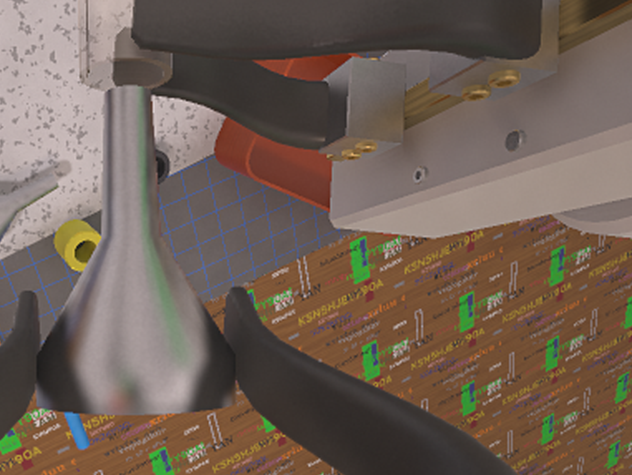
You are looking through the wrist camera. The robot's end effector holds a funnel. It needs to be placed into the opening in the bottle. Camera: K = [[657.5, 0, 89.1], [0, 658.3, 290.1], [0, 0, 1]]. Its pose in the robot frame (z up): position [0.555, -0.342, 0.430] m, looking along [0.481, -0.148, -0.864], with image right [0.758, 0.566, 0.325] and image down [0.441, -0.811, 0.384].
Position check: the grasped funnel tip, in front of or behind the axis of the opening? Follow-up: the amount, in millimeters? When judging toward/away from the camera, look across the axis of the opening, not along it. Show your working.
Leading end at (127, 94), opening at (125, 76)
Gap along the axis ≈ 7.3 mm
Pushed straight in, it lands at (126, 62)
Its miss has a component of 13.8 px toward the viewer
Scale that way ≈ 1.69 px/mm
Offset = 13.8 / 1.69 = 8.2 mm
Final answer: in front, 8.2 mm
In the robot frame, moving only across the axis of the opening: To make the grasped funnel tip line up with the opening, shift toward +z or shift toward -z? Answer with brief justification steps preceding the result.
Move to the right ≈ -0.3 mm, along [0.71, 0.59, 0.37]
Move away from the viewer ≈ 8.2 mm, along [0.55, -0.15, -0.82]
z: -0.3 × 0.37 + 8.2 × -0.82 = -6.8 mm
Final answer: -z
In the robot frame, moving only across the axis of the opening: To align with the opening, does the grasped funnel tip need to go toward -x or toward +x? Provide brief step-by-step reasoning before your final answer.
Move to the right ≈ -0.3 mm, along [0.71, 0.59, 0.37]
Move away from the viewer ≈ 8.2 mm, along [0.55, -0.15, -0.82]
x: -0.3 × 0.71 + 8.2 × 0.55 = 4.3 mm
Final answer: +x
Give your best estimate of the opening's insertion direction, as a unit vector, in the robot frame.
[-0.43, 0.79, -0.44]
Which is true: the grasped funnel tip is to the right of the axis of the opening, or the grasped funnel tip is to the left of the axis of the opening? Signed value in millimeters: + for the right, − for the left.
+0.3
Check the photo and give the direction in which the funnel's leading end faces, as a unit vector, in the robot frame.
[-0.43, 0.79, -0.44]
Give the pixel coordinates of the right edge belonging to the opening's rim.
(164, 74)
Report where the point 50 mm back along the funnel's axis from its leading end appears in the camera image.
(133, 318)
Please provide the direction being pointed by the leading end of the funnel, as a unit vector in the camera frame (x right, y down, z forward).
[-0.02, -1.00, 0.05]
